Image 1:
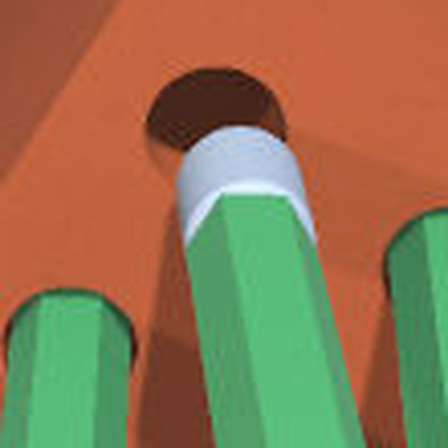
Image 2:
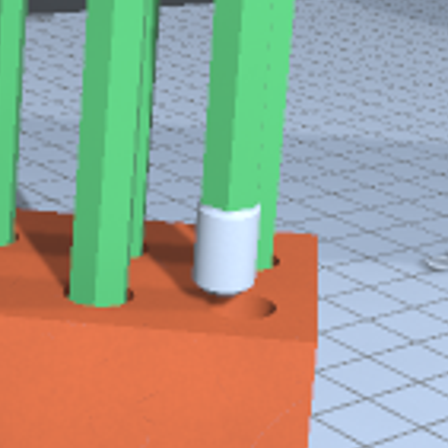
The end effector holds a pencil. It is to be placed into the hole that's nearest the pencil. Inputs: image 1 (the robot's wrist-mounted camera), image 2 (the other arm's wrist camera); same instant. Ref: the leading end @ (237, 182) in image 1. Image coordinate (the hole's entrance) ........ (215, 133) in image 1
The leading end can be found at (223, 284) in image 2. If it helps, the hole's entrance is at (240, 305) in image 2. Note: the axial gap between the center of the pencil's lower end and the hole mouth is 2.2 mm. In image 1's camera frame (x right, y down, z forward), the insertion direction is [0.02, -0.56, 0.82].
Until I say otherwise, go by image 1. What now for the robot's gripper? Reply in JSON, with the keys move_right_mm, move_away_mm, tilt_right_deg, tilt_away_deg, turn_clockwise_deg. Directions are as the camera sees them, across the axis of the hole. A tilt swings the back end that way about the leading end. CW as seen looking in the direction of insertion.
{"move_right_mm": -1.5, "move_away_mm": -2.6, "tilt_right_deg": -4, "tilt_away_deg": 5, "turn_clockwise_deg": 0}
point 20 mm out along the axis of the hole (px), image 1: (216, 263)
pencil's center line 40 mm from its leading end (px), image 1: (284, 417)
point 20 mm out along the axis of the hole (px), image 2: (252, 163)
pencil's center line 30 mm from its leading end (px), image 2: (238, 77)
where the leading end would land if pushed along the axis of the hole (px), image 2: (221, 300)
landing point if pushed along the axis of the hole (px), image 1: (237, 168)
